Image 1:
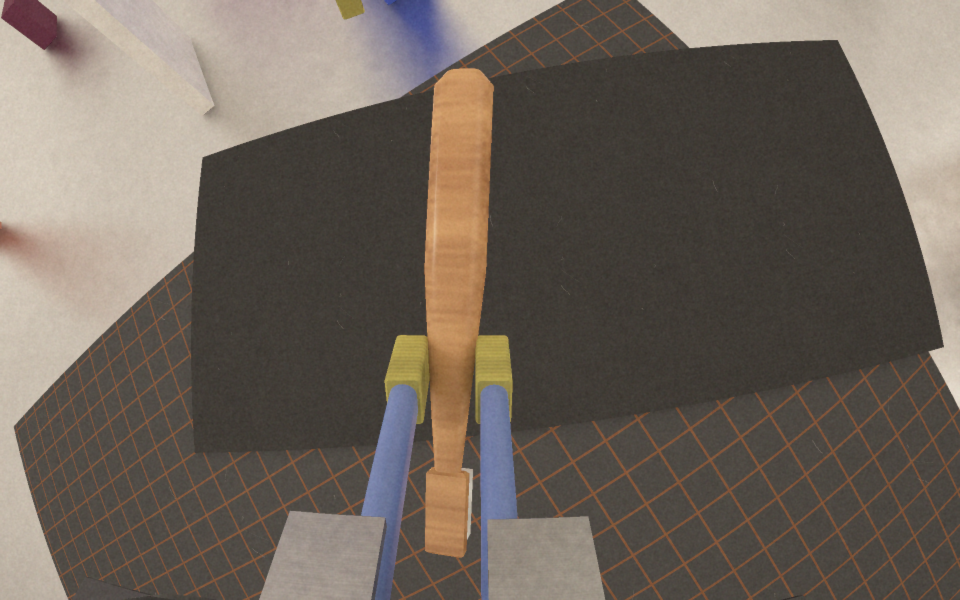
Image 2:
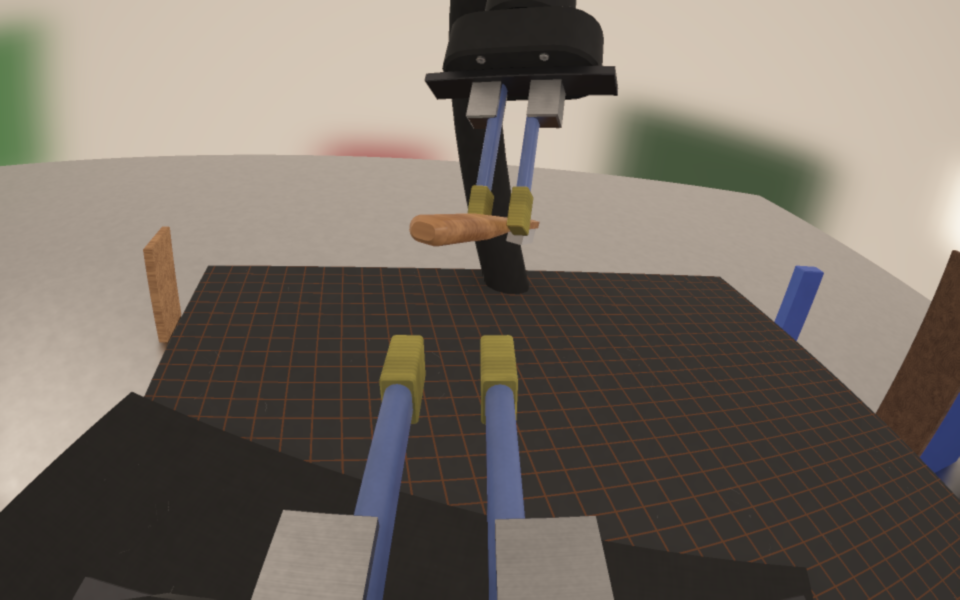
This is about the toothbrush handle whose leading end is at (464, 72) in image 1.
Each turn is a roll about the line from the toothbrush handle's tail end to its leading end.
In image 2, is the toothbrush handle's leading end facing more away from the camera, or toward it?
Toward
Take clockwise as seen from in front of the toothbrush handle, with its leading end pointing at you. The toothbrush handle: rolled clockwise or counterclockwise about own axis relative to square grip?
Clockwise
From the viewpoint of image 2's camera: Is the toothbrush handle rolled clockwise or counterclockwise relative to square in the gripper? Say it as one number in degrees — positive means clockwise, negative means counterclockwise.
12
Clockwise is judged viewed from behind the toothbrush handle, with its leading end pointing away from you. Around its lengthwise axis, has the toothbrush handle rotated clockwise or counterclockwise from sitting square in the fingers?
Counterclockwise
